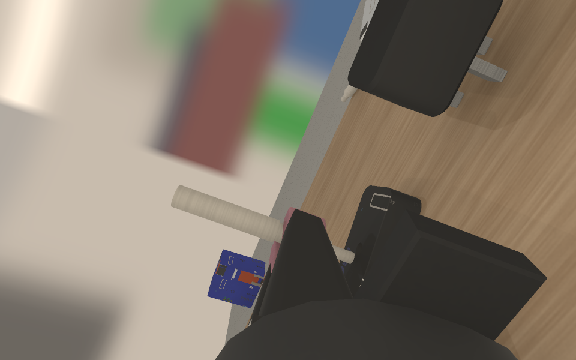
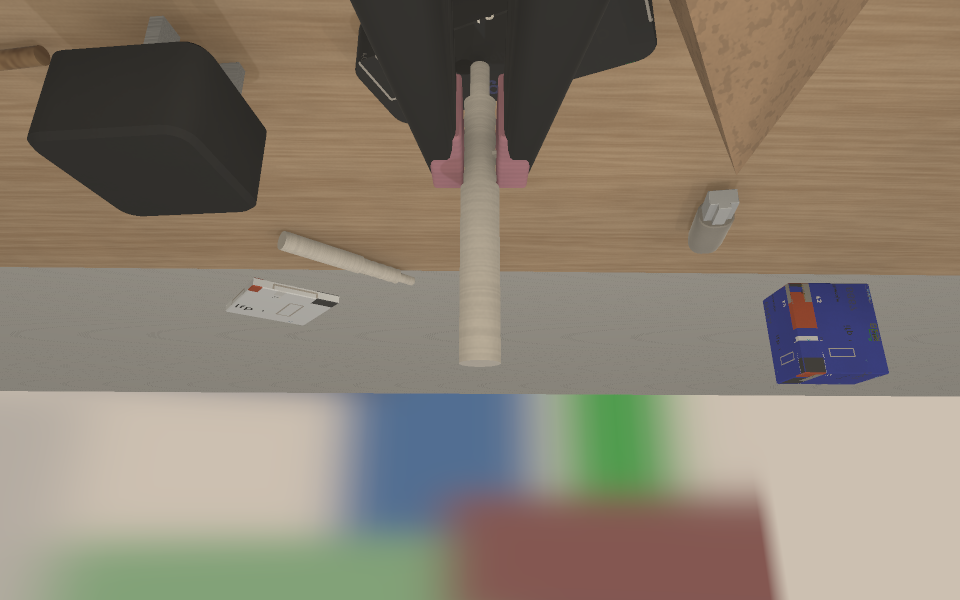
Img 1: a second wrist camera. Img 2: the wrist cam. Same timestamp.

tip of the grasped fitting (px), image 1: (352, 258)
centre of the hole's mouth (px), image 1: (358, 249)
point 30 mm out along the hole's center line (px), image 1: (296, 228)
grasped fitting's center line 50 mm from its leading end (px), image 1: (244, 220)
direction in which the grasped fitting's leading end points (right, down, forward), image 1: [0.93, 0.35, 0.10]
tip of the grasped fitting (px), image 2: (479, 67)
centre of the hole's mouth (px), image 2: (464, 67)
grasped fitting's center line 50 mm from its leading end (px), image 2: (479, 240)
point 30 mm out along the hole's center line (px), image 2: (463, 161)
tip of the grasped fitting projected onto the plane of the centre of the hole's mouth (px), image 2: (479, 61)
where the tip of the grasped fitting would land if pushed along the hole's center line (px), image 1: (355, 259)

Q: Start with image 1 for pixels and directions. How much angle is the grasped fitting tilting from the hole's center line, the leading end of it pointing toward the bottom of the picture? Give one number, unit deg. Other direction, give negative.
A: 1.7

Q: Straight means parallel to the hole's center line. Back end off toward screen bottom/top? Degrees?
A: Toward screen top, 1.7°

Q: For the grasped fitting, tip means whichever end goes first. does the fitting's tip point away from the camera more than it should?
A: no

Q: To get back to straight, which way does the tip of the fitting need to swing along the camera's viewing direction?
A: Away from the camera

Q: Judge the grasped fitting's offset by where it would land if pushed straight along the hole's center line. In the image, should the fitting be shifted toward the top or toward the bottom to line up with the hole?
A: Toward the top

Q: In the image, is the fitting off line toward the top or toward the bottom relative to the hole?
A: Toward the bottom

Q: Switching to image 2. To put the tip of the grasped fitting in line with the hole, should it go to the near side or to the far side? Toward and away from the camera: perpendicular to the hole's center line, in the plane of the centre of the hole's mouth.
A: far side

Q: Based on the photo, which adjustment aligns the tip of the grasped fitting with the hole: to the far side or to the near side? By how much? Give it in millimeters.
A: far side, 2.2 mm
